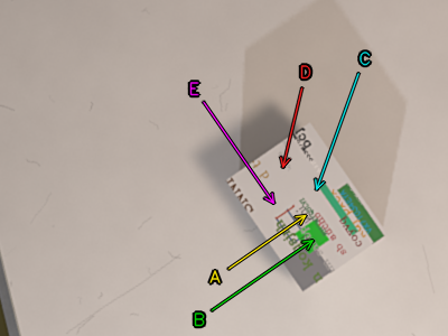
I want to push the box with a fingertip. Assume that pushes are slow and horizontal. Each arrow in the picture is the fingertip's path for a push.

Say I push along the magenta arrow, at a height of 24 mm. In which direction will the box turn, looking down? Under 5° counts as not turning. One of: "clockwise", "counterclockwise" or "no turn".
counterclockwise
